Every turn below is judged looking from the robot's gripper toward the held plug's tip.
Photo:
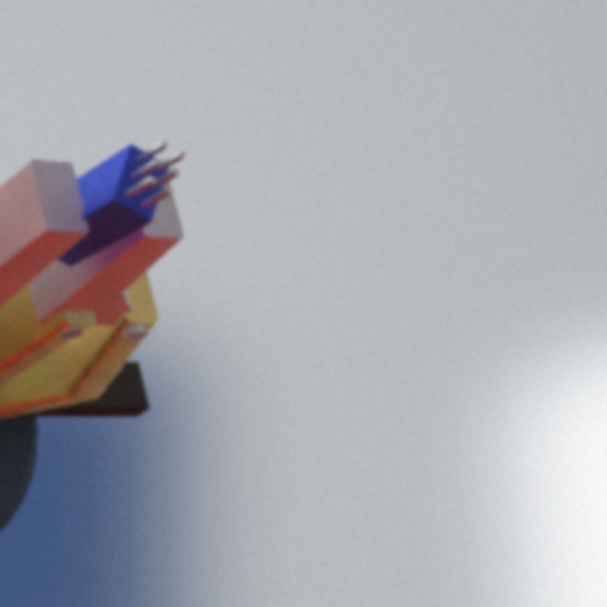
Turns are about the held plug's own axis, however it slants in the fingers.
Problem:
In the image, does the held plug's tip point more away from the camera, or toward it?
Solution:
Toward
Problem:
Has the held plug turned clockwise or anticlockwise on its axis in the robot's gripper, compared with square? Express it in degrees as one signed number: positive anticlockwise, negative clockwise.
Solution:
+27
